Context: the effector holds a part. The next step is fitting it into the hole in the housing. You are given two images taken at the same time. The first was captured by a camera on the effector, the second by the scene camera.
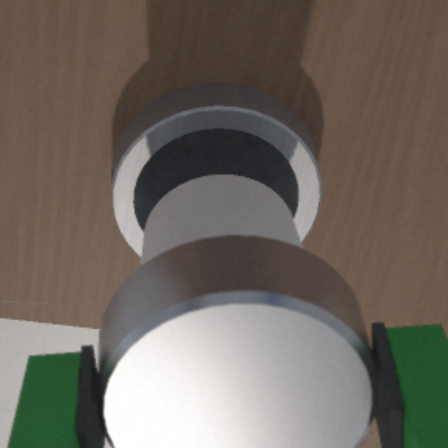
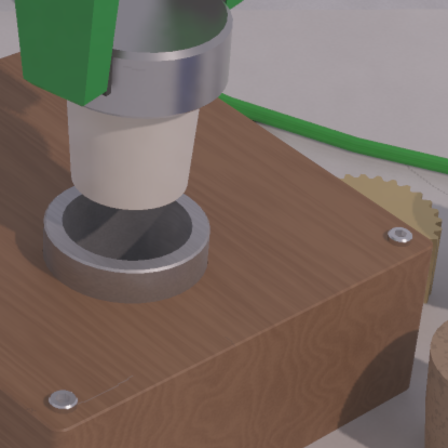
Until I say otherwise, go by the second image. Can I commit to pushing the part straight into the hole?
Yes. It's lined up and straight, so guide it straight in.
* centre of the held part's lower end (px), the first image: (219,239)
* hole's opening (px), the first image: (215,200)
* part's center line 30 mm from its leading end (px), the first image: (234,381)
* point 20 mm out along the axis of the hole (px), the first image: (222,283)
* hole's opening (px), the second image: (127,222)
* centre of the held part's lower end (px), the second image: (129,177)
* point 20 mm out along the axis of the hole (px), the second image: (132,131)
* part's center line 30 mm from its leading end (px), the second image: (136,32)
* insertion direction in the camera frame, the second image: [-0.17, 0.76, 0.63]
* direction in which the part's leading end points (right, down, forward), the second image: [-0.17, 0.77, 0.62]
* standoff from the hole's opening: 10 mm
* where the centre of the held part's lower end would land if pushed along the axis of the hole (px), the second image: (127,222)
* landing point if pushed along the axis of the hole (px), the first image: (216,199)
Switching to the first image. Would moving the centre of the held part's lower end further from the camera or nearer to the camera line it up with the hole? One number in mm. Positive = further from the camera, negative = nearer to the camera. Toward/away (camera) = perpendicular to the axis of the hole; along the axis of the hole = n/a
0
